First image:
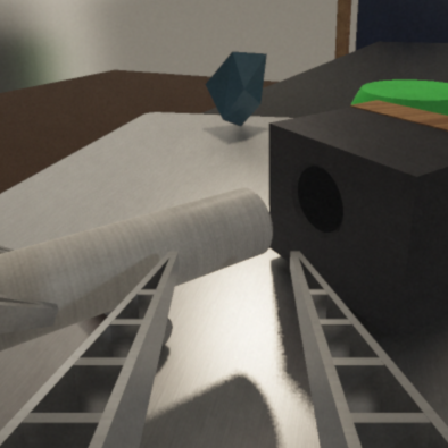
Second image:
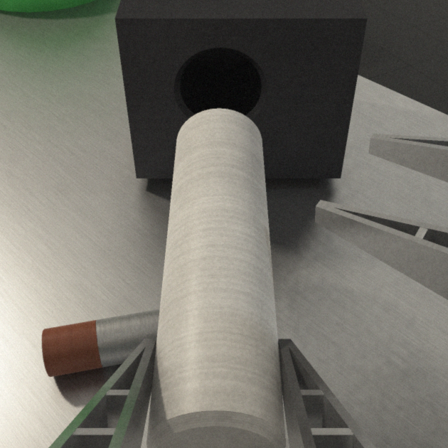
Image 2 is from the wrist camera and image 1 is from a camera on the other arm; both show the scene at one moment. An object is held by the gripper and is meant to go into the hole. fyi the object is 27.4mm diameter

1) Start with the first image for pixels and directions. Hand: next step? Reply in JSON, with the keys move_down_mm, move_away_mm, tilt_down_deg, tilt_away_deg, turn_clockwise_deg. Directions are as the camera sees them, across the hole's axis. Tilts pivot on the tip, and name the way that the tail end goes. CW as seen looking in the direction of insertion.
{"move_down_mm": 0.1, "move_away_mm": -0.1, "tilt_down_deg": 0, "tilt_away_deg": 0, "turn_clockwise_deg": 0}
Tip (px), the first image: (255, 219)
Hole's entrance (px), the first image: (315, 200)
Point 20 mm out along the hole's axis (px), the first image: (278, 212)
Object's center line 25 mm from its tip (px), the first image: (199, 237)
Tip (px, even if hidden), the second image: (219, 141)
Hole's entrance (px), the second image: (220, 90)
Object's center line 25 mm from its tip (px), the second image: (219, 191)
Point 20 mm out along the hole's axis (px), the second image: (220, 122)
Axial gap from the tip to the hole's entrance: 31.2 mm
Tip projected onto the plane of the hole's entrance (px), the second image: (220, 90)
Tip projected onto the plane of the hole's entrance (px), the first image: (315, 200)
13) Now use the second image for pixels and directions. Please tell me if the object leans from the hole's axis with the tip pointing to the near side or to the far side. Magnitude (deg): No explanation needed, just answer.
0.0°
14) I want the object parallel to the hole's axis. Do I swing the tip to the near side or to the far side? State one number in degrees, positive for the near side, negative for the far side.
0.0
